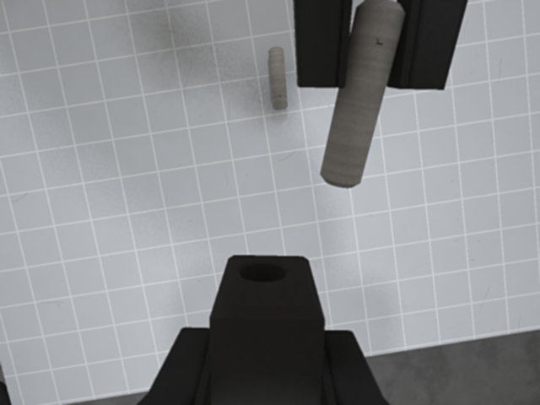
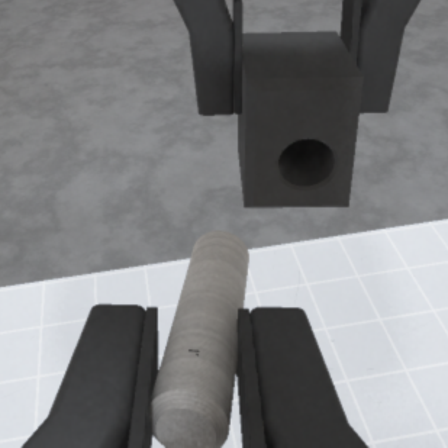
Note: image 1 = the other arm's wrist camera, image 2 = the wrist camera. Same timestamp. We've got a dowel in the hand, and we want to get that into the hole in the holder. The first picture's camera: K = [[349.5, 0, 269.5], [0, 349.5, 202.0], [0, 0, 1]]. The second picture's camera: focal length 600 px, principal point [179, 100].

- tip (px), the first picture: [338, 183]
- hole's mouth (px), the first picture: [263, 270]
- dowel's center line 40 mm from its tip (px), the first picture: [376, 28]
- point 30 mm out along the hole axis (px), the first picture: [264, 165]
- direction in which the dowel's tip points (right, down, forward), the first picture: [-0.16, 0.92, 0.36]
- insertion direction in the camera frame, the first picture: [-0.02, 0.98, 0.22]
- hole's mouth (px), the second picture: [306, 164]
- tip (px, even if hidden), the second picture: [221, 251]
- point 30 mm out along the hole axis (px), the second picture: [331, 248]
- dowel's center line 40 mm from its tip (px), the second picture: [191, 401]
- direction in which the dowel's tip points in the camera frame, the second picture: [0.17, -0.31, 0.94]
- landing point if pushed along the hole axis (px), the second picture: [218, 183]
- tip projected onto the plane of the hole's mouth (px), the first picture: [333, 264]
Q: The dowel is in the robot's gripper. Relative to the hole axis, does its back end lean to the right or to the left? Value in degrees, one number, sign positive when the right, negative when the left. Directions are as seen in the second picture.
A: -6
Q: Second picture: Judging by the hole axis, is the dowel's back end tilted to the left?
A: yes
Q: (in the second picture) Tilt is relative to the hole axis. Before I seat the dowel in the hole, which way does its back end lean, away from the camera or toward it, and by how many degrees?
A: Toward the camera, by 10 degrees.
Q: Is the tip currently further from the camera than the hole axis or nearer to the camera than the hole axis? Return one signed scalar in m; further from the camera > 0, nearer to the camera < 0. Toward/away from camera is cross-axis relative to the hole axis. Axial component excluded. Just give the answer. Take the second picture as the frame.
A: +0.0016
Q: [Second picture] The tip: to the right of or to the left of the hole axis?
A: left
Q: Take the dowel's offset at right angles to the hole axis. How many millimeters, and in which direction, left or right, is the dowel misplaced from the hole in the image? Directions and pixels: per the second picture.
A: 21.6 mm, left
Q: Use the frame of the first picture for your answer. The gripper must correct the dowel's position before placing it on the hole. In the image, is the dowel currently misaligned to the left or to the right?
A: To the right
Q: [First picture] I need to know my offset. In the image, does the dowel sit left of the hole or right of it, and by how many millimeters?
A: Right of it, 20.5 mm
